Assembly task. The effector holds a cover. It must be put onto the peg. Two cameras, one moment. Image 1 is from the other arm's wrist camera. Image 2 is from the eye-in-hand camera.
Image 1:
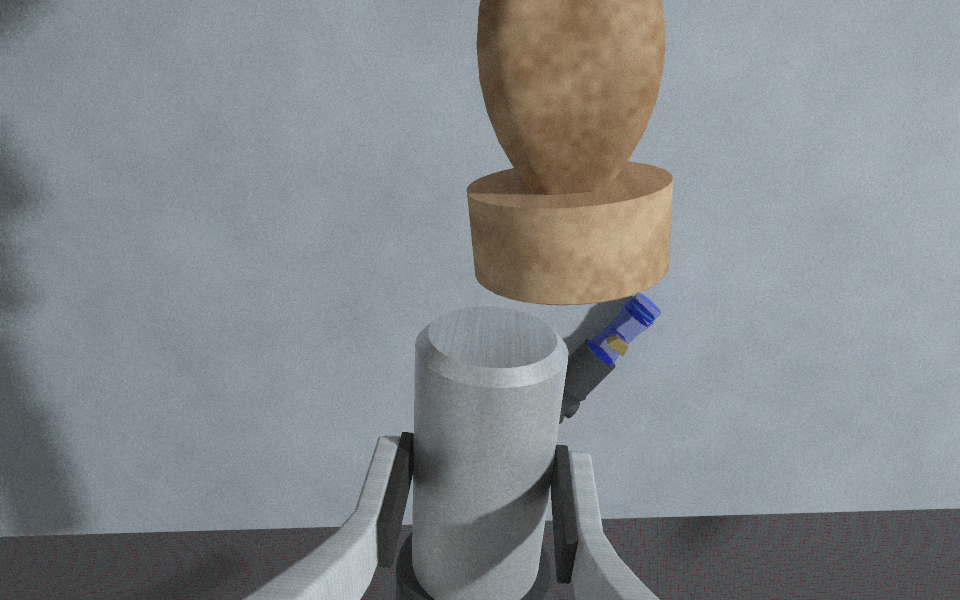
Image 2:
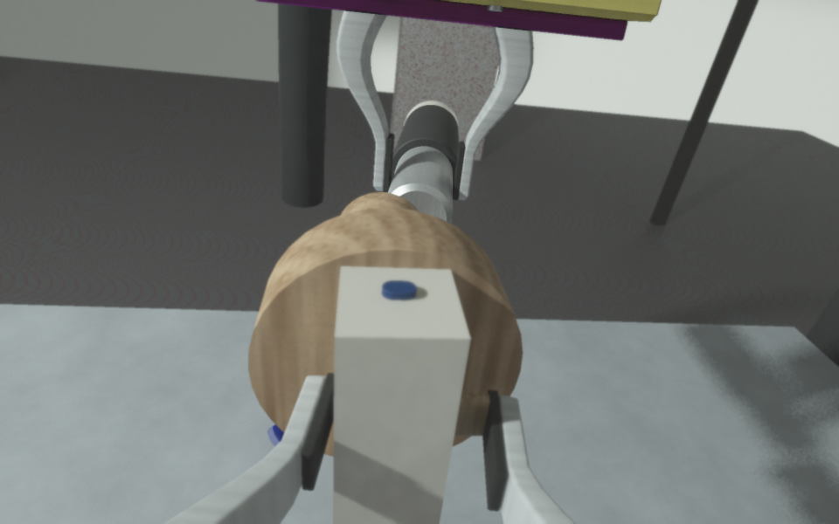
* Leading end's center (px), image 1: [569, 266]
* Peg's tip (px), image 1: [492, 334]
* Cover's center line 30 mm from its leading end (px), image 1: [562, 51]
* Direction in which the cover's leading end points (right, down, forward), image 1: [0.09, 0.91, 0.40]
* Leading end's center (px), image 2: [381, 233]
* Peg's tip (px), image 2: [416, 219]
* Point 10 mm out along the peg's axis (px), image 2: [414, 231]
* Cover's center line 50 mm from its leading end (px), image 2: [386, 325]
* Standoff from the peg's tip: 11.9 mm
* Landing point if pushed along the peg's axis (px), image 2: [385, 219]
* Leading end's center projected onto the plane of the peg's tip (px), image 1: [560, 335]
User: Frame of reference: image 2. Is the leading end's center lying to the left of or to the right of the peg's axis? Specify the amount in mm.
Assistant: Left, 10.5 mm
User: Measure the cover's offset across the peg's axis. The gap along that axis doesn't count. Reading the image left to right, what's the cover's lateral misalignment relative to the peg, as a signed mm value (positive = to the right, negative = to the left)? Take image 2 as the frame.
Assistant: -10.5 mm
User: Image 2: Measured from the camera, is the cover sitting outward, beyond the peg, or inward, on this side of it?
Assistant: Outward
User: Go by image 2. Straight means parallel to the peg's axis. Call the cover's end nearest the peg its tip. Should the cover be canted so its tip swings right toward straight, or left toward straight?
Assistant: Right
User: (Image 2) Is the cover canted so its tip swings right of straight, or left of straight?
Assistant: Left
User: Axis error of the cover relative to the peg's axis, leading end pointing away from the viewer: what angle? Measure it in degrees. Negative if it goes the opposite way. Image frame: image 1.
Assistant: 0
